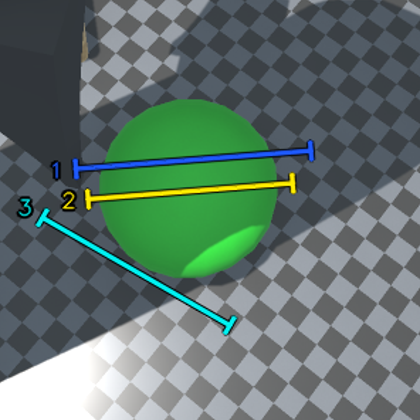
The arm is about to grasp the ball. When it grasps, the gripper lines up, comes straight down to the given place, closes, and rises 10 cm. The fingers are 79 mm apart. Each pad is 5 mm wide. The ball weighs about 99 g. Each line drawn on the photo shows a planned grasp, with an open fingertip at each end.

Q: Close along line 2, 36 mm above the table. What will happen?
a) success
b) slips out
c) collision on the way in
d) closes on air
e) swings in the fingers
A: a
